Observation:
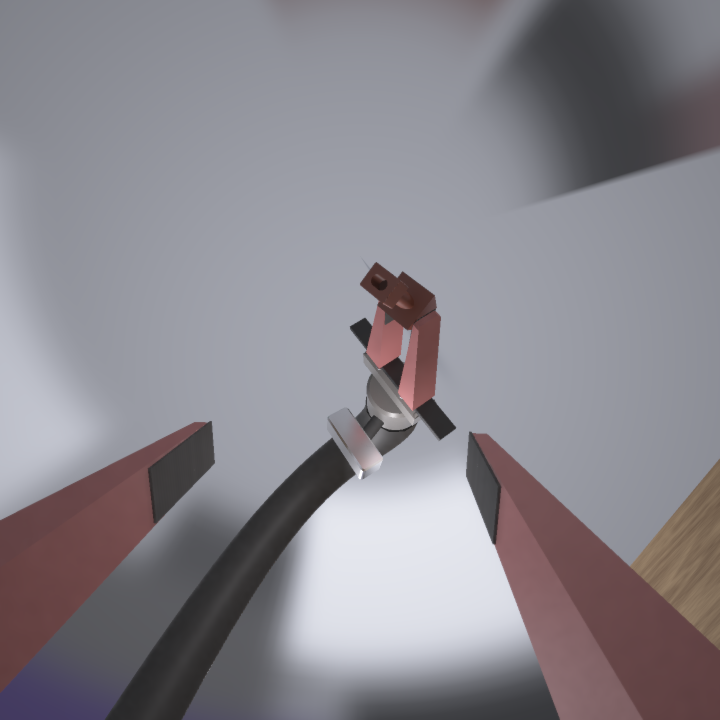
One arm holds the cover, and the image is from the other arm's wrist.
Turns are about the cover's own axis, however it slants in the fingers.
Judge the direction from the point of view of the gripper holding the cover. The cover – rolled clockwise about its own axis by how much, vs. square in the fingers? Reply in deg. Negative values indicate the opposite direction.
8

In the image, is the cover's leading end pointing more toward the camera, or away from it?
Toward
